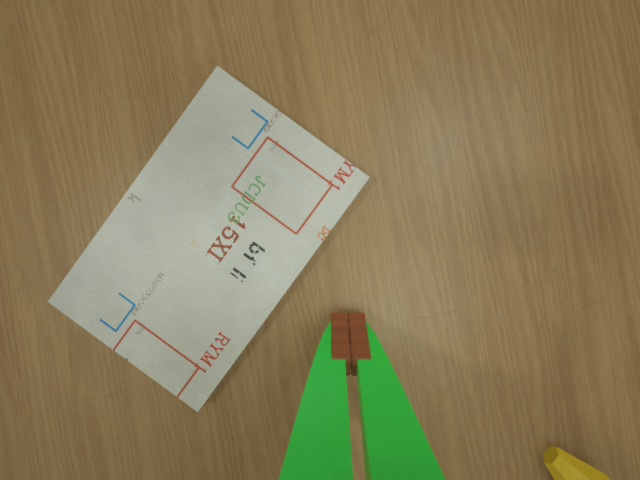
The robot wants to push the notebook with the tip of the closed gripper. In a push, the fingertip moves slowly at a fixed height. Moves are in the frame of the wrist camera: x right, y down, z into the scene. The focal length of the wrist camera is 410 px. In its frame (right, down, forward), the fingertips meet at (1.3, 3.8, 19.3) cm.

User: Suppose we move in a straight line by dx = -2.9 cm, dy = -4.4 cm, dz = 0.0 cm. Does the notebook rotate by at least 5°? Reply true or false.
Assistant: true

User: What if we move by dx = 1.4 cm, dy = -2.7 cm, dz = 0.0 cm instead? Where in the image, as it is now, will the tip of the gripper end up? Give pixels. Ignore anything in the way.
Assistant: (377, 262)

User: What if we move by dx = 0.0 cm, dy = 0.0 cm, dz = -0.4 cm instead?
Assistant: (348, 321)

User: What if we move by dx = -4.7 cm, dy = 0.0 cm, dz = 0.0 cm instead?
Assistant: (246, 320)
